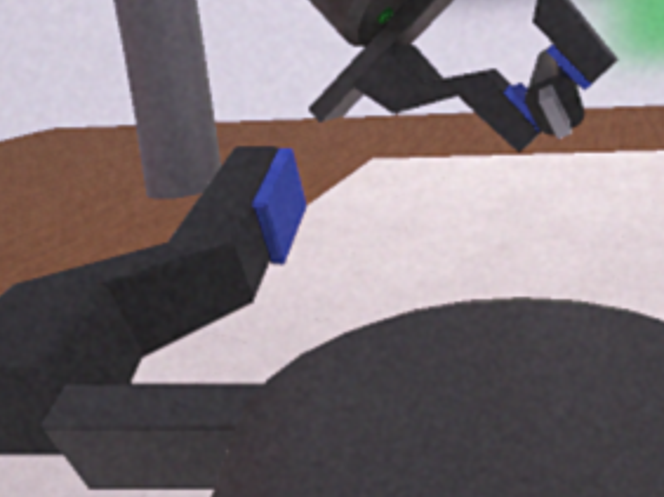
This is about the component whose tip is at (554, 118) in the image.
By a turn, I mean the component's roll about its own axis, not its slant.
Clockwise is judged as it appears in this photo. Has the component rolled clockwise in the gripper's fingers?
yes

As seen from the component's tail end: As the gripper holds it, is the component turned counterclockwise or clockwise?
counterclockwise

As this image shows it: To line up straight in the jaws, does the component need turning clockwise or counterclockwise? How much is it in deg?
counterclockwise, 20 degrees
